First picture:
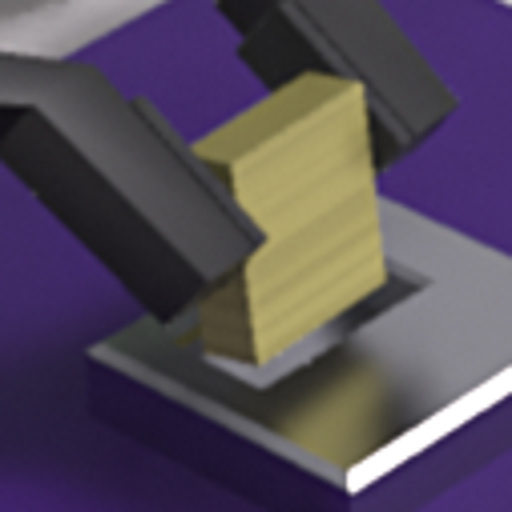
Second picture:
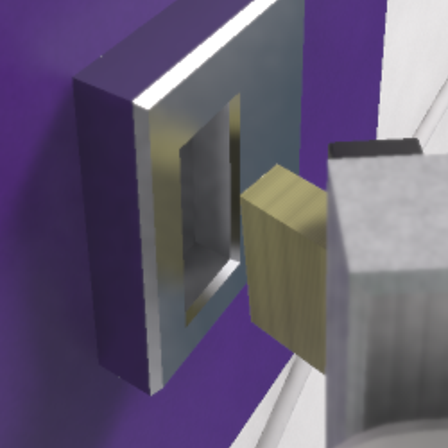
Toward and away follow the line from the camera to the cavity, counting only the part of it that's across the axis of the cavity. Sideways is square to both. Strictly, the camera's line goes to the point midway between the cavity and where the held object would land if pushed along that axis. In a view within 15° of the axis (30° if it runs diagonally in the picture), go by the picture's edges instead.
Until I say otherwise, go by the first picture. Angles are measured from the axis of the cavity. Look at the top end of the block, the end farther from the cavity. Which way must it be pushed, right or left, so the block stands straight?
Right
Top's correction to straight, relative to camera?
7.8° toward the camera.
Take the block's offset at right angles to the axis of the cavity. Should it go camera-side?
No.
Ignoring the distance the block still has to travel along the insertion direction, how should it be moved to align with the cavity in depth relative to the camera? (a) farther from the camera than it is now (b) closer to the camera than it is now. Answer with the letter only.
a
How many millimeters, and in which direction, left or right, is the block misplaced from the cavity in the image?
1 mm, left
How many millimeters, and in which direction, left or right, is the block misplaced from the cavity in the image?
1 mm, left
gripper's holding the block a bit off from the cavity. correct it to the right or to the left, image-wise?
to the right
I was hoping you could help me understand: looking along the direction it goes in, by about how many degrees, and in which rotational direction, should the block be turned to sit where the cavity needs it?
4.5° clockwise
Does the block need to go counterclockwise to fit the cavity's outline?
No
